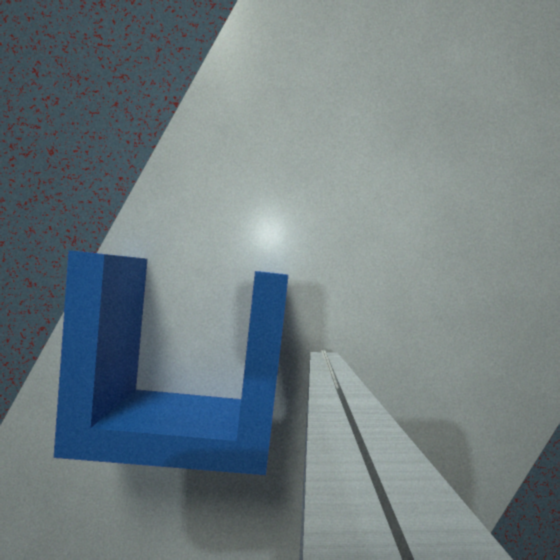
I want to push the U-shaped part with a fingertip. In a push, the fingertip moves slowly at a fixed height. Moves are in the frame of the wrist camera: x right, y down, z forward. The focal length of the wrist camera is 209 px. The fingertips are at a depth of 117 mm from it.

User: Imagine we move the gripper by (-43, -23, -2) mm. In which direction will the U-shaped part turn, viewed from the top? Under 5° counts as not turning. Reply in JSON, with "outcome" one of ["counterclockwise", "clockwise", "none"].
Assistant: {"outcome": "counterclockwise"}
